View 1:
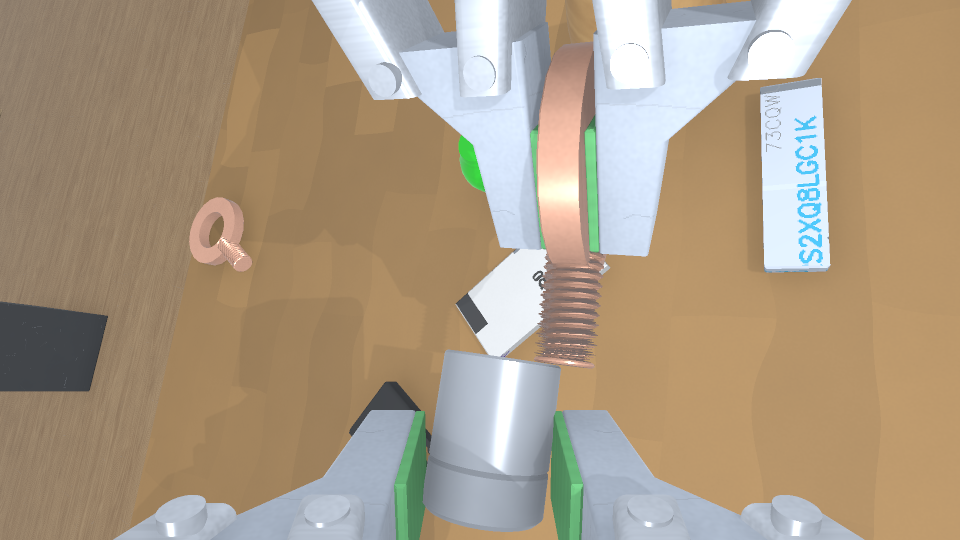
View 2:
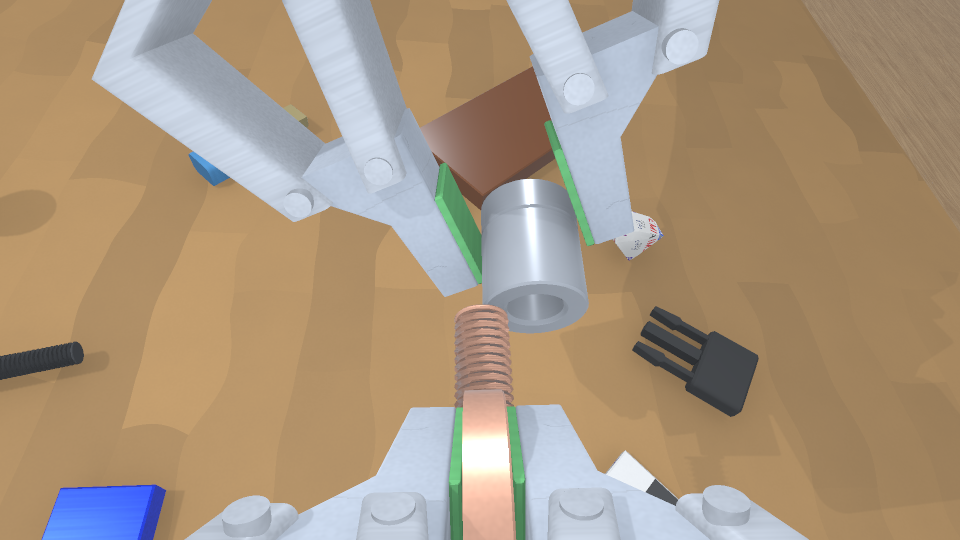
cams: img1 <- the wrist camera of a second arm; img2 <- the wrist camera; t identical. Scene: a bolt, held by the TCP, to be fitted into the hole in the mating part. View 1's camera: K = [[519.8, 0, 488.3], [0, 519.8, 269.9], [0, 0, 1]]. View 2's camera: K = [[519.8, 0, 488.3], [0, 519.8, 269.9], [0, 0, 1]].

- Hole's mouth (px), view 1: (502, 357)
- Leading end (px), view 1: (563, 364)
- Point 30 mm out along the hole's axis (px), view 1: (526, 184)
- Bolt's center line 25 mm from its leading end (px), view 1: (578, 215)
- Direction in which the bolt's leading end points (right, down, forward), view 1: [-0.13, 0.98, -0.18]
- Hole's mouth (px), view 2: (535, 310)
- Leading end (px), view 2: (481, 316)
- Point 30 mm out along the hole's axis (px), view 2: (549, 487)
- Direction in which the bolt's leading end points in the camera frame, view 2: [-0.04, -0.84, 0.55]
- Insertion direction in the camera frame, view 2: [-0.02, -0.84, 0.55]
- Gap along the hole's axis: 0.2 mm
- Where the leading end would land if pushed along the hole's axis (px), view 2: (481, 315)
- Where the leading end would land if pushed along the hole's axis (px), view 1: (563, 366)
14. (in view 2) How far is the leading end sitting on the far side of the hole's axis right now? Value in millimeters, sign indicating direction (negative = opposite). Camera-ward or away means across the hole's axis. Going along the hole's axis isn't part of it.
0.9
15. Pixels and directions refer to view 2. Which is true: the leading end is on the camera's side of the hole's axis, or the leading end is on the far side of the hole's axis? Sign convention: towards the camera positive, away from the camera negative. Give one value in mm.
-0.9
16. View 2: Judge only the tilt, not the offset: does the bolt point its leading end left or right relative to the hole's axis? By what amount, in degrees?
1° left
